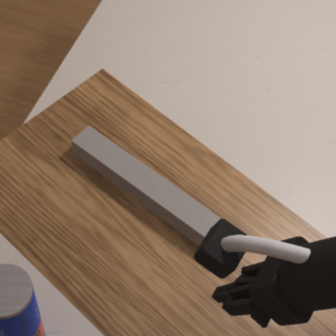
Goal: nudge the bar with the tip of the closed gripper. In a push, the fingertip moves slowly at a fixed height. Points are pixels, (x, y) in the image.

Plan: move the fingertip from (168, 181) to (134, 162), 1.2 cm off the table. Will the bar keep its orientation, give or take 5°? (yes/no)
yes
